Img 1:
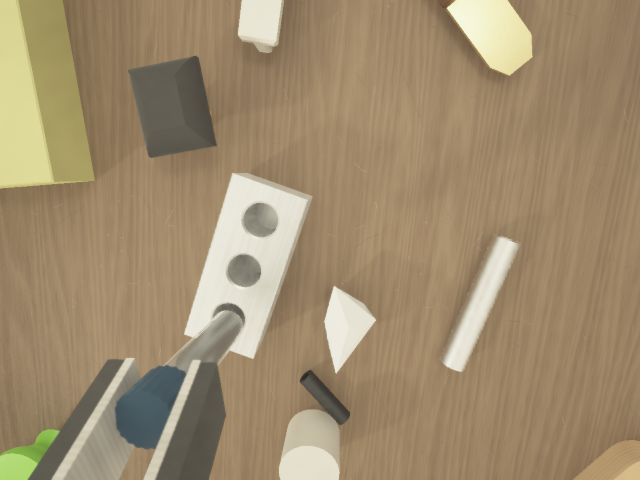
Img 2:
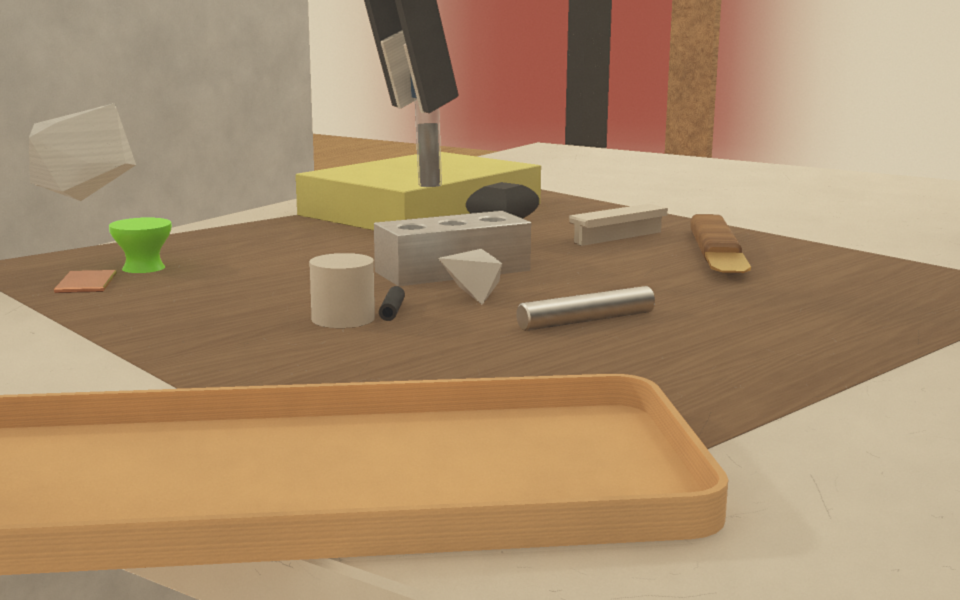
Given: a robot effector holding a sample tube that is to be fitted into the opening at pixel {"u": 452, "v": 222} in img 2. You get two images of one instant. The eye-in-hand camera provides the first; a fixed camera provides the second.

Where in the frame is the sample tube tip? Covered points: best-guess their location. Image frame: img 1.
x=229, y=324
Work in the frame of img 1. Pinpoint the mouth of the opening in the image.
x=243, y=271
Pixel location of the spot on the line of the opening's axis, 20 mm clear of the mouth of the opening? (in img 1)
x=230, y=284
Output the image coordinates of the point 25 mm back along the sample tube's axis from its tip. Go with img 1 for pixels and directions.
x=201, y=355
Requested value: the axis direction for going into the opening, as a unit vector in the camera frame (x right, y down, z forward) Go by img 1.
[0.06, -0.18, 0.98]
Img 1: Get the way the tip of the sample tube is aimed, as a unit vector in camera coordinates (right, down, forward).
[0.11, -0.17, 0.98]
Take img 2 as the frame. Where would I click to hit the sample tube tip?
x=430, y=185
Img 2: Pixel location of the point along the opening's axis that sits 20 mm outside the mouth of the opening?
x=452, y=185
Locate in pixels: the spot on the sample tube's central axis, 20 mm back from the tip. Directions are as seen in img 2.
x=428, y=147
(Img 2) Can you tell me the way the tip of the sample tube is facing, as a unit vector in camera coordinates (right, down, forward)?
[0.03, 0.97, 0.23]
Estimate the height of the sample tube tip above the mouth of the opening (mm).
21.8
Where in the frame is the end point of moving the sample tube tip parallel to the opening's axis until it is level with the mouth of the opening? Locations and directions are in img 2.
x=430, y=226
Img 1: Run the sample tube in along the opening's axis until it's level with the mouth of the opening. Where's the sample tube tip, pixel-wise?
x=243, y=305
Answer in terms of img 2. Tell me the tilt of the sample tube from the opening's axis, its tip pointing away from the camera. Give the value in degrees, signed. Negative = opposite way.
-2
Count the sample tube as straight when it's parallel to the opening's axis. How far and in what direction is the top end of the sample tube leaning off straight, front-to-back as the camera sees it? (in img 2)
2° away from the camera
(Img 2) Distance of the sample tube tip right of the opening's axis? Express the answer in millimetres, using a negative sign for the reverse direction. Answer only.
-11.8
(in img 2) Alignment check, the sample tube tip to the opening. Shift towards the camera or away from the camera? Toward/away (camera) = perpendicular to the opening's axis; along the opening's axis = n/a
Away
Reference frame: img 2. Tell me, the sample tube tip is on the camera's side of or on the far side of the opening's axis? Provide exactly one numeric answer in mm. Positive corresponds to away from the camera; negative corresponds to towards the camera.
-10.4
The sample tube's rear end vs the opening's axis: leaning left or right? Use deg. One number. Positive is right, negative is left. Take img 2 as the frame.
-2
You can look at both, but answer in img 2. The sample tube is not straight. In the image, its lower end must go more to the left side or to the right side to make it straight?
left
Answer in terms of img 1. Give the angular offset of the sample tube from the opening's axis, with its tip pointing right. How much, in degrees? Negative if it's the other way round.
3
